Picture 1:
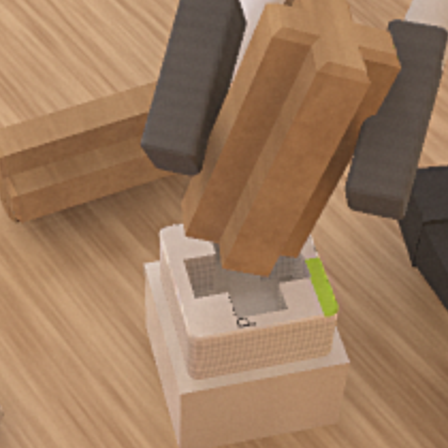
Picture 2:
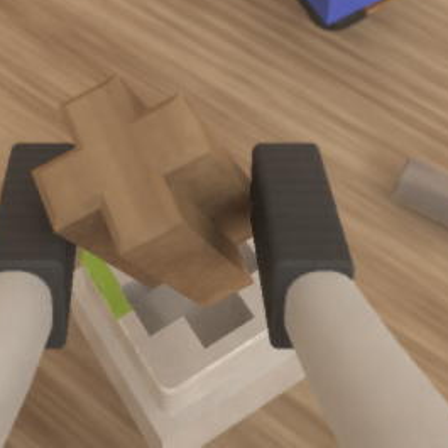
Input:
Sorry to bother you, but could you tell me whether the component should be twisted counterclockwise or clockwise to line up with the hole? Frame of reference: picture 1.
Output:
Counterclockwise
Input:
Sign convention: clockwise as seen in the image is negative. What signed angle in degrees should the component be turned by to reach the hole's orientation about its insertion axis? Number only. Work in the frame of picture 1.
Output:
10
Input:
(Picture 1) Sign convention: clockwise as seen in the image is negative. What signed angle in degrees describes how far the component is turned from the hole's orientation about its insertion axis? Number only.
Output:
-10
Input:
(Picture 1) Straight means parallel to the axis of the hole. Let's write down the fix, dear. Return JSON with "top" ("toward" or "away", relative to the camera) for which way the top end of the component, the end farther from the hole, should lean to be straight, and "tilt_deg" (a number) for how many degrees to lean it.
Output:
{"top": "toward", "tilt_deg": 7}
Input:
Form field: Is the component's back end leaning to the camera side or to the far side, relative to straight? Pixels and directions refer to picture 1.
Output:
The back end leans 7° to the far side.
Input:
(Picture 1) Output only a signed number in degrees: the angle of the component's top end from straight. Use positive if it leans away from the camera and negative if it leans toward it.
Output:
7
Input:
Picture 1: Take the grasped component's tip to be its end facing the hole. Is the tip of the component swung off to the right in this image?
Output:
No.
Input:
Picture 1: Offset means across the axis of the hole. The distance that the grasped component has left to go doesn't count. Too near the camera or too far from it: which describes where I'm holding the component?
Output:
Too near the camera.
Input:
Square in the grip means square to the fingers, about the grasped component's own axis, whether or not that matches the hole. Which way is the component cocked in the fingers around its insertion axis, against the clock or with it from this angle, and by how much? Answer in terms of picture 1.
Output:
Against the clock, 23°
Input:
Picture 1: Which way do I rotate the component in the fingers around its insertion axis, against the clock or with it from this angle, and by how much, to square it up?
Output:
With the clock, 23°
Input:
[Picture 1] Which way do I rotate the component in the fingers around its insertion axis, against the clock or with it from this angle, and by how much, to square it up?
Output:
With the clock, 23°
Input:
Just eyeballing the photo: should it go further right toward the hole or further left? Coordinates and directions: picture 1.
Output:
It should go further right.
